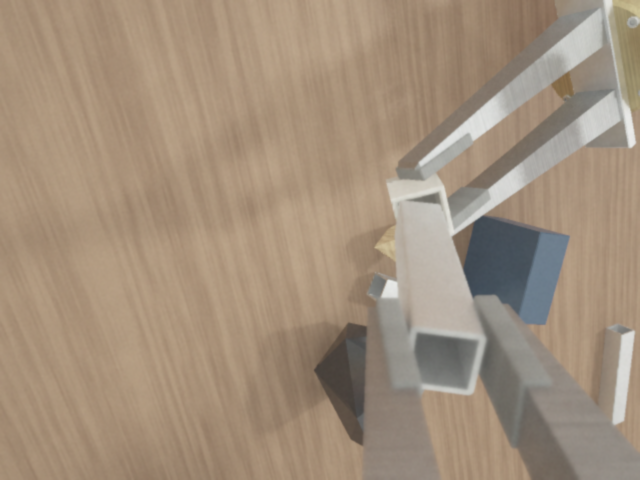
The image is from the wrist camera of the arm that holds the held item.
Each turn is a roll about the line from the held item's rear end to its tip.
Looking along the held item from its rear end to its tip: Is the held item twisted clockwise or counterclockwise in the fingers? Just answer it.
clockwise
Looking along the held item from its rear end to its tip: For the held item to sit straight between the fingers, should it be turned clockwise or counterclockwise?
counterclockwise
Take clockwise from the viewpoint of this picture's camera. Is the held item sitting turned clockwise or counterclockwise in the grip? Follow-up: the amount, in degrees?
clockwise, 6.0°
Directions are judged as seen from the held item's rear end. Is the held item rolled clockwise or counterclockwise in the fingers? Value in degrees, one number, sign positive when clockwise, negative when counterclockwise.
6.0
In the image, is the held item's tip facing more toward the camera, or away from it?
away
